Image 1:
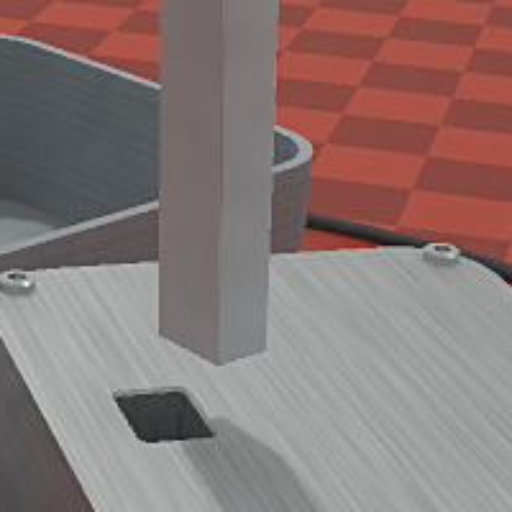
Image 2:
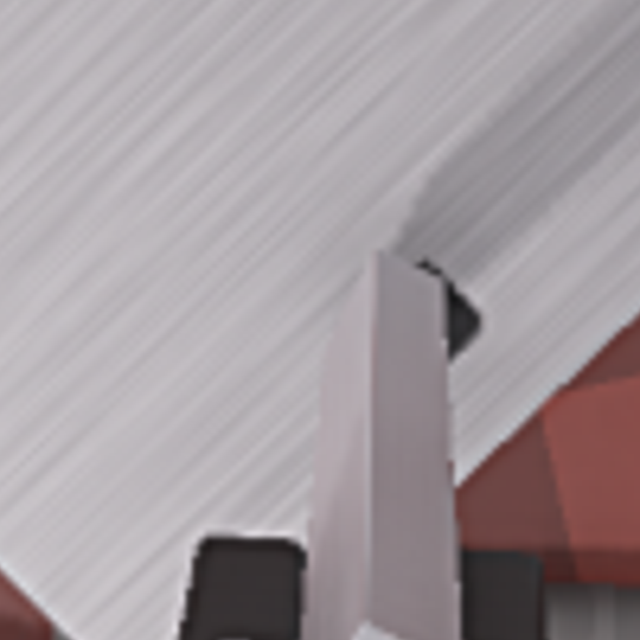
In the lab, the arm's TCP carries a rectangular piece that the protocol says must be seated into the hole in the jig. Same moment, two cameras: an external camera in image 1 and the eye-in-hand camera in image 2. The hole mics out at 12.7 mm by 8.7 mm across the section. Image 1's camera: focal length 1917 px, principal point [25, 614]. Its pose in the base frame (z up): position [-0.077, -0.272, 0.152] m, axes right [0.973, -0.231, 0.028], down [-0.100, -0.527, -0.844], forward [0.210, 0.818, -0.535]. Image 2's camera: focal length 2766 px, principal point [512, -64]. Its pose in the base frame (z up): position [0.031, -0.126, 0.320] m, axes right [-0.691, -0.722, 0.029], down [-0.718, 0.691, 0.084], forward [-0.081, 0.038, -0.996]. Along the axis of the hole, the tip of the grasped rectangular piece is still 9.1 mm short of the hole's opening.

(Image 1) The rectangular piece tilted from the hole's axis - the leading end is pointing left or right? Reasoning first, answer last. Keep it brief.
Leading end at [211, 344]
30 mm back along its center line: [217, 80]
If it were straight, that would be at [234, 82]
The difference has a component of 17.6 px left
At about 9.51 px/mm, that's 17.6 / 9.51 = 1.9 mm
Its rear end leans asin(1.9 / 30) = 4° that way, so its leading end points right
Answer: right

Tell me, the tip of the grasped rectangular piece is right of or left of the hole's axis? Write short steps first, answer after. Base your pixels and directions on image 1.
Leading end at [211, 344], hole at [163, 413]
Gap along the axis ≈ 9.1 mm
Pushed straight in, it lands at [205, 415]
Its miss has a component of 41.7 px right
Scale that way ≈ 8.62 px/mm
Offset = 41.7 / 8.62 = 4.8 mm
Answer: right

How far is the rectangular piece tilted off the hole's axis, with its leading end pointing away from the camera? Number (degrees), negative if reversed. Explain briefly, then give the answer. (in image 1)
Leading end at [211, 344]
30 mm back along its center line: [217, 80]
If it were straight, that would be at [234, 82]
The difference has a component of 1.4 px farther from the camera
At about 2.81 px/mm, that's 1.4 / 2.81 = 0.5 mm
Its rear end leans asin(0.5 / 30) = 1° that way, so its leading end points closer to the camera
Answer: -1

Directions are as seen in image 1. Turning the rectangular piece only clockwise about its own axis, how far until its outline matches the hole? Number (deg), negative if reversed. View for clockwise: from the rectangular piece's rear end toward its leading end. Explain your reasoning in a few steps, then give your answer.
Across its leading end, its midline runs from [186, 351] to [236, 336]
Matched to the hole, that would run from [181, 347] to [241, 340]
So it's rolled about 19° counterclockwise
Answer: 19
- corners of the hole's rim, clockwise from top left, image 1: [113, 392], [183, 387], [216, 435], [143, 441]
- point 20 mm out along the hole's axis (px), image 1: [175, 251]
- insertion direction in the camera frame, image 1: [-0.03, 0.84, 0.54]
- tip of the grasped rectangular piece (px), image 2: [384, 314]
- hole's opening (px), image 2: [409, 336]
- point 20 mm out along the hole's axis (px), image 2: [407, 386]
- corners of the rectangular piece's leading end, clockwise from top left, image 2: [376, 246], [444, 279], [391, 381], [323, 348]
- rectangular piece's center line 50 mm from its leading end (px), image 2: [379, 497]
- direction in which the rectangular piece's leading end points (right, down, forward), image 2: [-0.04, -0.15, 0.99]
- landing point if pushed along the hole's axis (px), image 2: [385, 293]
